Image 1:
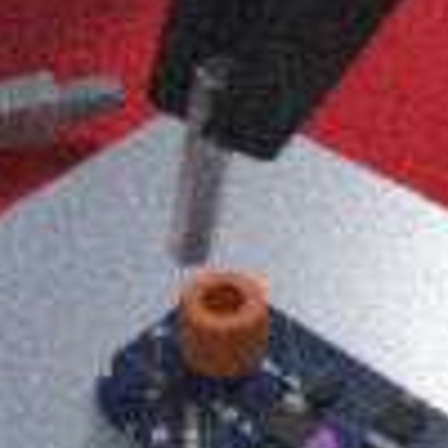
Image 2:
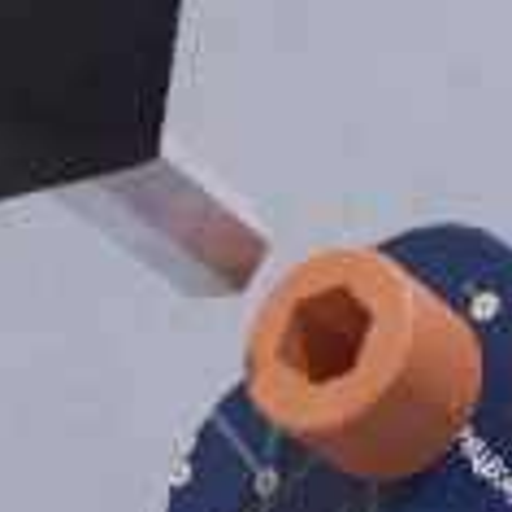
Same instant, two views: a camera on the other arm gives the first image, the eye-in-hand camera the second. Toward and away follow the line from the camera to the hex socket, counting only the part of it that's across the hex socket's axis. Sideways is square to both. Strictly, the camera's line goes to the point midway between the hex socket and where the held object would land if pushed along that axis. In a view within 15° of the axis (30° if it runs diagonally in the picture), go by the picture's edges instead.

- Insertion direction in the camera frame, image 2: [0.57, 0.27, 0.77]

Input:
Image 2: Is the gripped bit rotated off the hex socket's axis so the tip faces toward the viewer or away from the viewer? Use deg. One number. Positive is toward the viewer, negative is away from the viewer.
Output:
-9

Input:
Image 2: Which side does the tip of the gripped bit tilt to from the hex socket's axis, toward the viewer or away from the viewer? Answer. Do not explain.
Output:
Away
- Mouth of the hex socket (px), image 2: (323, 336)

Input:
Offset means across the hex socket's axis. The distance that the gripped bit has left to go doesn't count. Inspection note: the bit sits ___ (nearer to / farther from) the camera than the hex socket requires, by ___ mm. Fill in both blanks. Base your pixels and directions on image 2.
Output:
Farther from, 7 mm
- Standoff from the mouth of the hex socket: 6 mm
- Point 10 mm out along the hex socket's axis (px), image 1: (222, 251)
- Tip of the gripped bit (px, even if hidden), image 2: (224, 253)
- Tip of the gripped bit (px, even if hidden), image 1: (189, 254)

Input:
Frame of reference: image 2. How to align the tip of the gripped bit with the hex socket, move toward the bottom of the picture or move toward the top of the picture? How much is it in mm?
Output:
Down, 1 mm

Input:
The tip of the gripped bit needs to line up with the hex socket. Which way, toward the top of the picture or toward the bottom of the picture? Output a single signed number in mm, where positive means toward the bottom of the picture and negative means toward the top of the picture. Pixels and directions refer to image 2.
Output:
1
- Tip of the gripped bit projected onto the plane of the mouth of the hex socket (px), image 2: (272, 288)
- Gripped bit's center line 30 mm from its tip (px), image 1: (215, 108)
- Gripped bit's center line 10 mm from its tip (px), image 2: (154, 197)
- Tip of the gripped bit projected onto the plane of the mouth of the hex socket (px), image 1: (190, 281)

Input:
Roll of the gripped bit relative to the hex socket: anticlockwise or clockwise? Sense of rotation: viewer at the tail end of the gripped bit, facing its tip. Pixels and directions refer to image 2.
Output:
Clockwise

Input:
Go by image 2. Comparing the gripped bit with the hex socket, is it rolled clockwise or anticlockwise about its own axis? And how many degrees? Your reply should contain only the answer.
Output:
Clockwise, 13 degrees
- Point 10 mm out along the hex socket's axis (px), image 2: (242, 277)
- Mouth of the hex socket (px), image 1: (222, 299)
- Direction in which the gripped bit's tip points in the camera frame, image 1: [-0.15, 0.78, 0.61]

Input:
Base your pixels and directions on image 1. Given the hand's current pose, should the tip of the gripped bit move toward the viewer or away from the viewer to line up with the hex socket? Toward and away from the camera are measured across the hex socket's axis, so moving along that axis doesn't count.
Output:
Toward

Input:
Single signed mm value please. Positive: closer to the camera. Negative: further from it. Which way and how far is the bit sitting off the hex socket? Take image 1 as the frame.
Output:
-4

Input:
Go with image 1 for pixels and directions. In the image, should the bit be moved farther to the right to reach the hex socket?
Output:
Yes

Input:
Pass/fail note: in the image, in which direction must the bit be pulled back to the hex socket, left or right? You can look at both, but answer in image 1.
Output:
Right
